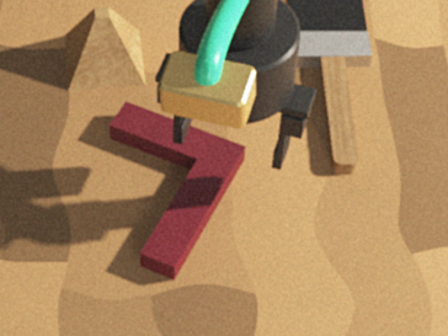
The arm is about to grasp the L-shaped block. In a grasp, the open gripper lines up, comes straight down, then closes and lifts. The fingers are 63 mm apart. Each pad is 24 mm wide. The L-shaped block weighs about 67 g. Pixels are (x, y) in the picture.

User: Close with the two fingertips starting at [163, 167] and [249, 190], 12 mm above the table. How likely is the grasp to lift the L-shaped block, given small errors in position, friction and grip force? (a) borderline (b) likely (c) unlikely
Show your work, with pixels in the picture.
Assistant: Way in: clear.
The fingers overlap it by 3 mm from their tips.
Width at the pads: 28 mm
Once gripped, the pads press on it head-on.
Weight: about 67 g
Center of mass: [181, 178], 18 mm horizontally from the middle of where it's gripped
The pads can hold that.
Answer: b
